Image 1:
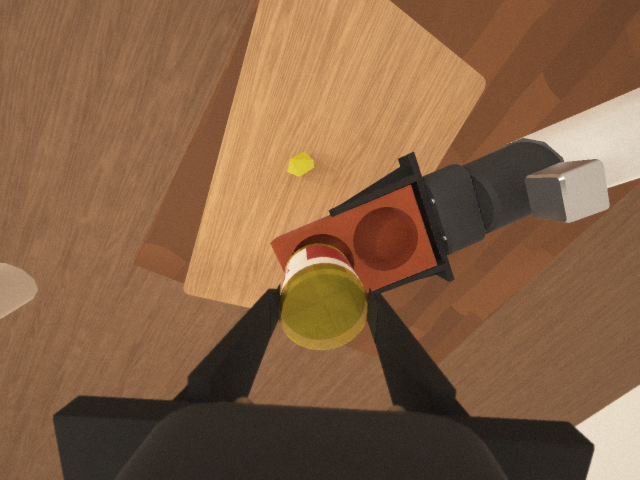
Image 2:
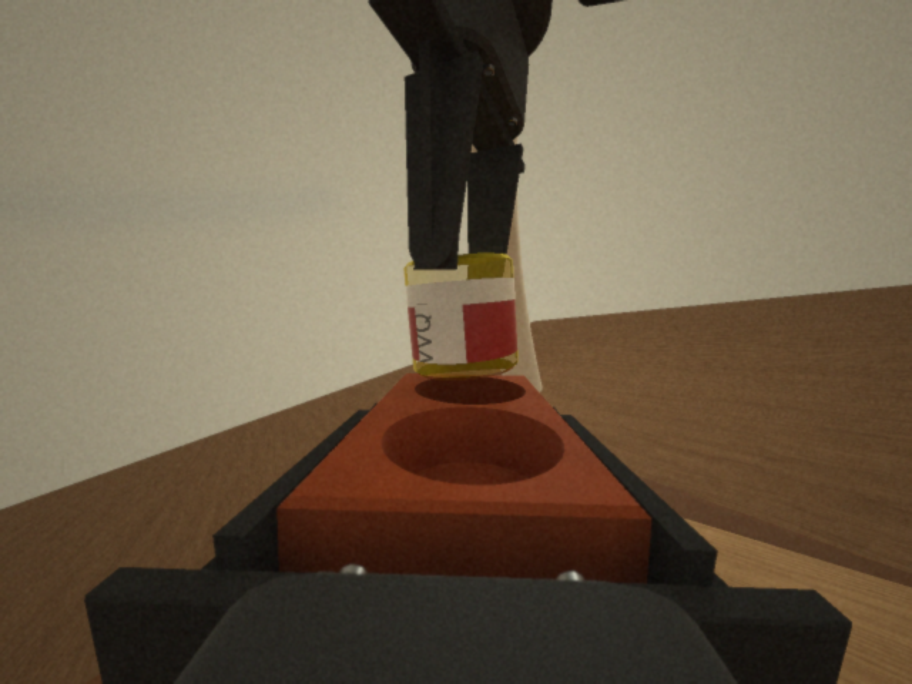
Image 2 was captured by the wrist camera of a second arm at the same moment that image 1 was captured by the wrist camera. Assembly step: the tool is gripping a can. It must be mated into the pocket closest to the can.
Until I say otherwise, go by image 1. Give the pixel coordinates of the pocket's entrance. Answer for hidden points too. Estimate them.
(322,265)
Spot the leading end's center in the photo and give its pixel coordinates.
(317,274)
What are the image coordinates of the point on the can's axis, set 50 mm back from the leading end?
(324,310)
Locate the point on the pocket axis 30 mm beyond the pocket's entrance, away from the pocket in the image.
(323,279)
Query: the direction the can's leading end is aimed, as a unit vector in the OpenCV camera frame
[-0.11, -0.25, 0.96]
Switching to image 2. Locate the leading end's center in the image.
(465,366)
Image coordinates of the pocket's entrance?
(469,387)
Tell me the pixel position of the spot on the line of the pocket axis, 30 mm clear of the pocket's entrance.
(471,327)
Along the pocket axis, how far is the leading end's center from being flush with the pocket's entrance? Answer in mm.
9.7 mm
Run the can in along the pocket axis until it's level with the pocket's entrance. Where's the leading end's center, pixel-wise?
(465,385)
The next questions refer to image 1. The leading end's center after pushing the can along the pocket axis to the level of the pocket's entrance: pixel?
(317,270)
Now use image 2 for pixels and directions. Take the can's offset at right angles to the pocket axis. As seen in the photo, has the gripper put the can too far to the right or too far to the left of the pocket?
It has put it too far to the left.
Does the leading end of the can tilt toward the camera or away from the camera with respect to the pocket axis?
away
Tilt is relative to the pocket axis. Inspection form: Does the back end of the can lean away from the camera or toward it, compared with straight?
The back end leans 3.1° toward the camera.
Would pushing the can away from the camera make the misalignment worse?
Yes
